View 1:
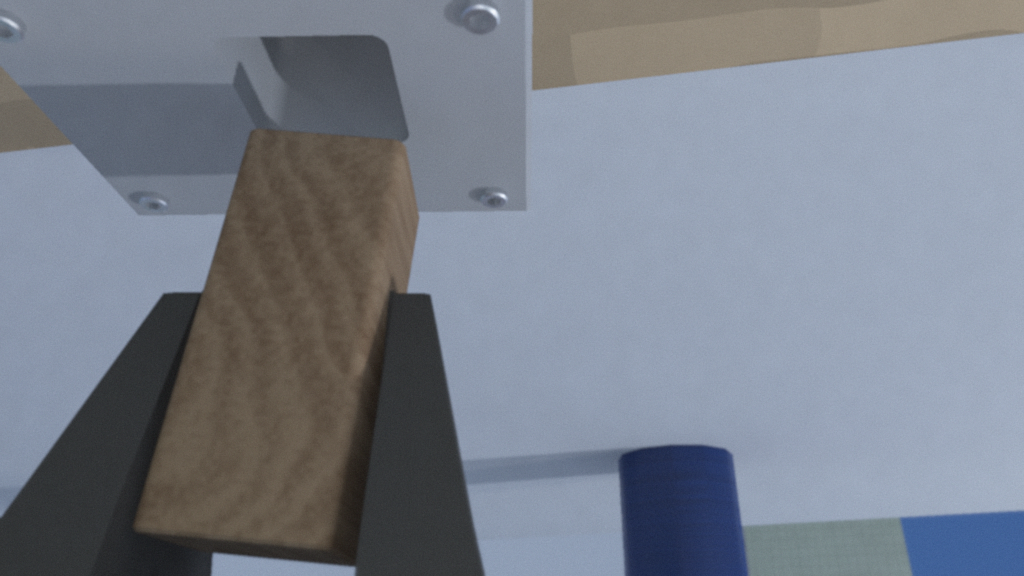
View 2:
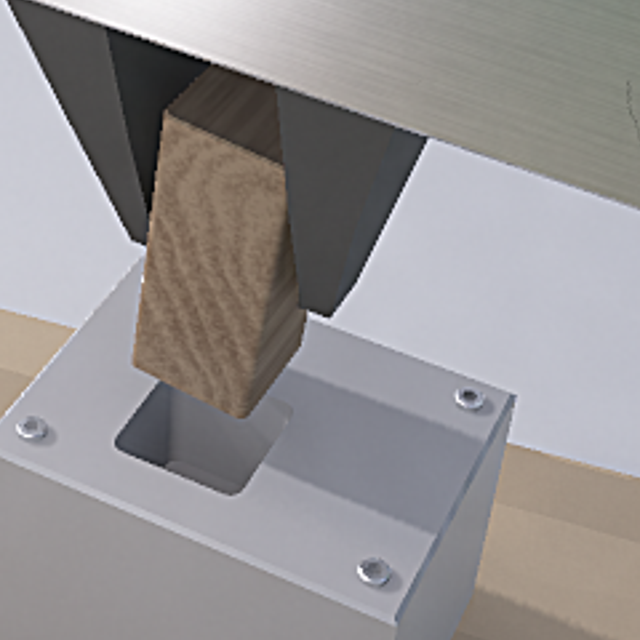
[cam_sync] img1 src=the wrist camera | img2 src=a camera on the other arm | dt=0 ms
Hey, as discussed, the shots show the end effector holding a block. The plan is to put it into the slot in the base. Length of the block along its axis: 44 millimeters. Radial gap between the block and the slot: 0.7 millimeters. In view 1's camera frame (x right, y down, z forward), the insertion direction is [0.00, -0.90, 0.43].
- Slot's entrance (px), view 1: [319, 95]
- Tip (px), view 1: [341, 177]
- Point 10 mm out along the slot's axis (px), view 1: [309, 164]
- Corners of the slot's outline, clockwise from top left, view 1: [207, 37], [385, 34], [411, 142], [265, 145]
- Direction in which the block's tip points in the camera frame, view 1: [0.09, -0.90, 0.43]
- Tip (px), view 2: [217, 354]
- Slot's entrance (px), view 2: [204, 426]
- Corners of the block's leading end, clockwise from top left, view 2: [192, 289], [304, 343], [243, 423], [127, 365]
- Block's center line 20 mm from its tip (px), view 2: [235, 250]
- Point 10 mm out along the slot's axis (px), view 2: [208, 374]
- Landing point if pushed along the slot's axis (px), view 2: [214, 391]
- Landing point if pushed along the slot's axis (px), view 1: [346, 129]

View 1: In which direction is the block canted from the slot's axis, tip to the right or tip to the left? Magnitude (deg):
Right, 5°

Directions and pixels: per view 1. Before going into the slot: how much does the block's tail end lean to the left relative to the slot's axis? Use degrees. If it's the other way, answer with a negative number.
5

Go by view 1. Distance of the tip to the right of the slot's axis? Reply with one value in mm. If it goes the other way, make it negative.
3.8

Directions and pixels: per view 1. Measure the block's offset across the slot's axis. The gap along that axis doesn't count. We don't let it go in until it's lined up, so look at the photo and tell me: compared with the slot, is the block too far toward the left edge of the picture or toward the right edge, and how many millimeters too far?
Toward the right edge, 3.8 mm

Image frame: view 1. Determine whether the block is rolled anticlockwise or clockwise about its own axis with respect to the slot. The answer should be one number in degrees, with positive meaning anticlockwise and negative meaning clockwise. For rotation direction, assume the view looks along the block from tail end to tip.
-2

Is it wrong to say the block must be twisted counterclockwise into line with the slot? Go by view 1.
No

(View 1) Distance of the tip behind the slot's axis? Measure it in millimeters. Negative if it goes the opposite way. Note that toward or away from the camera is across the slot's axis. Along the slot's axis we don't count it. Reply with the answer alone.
5.8

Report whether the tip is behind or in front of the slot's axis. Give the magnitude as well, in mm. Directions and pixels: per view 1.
Behind, 5.8 mm
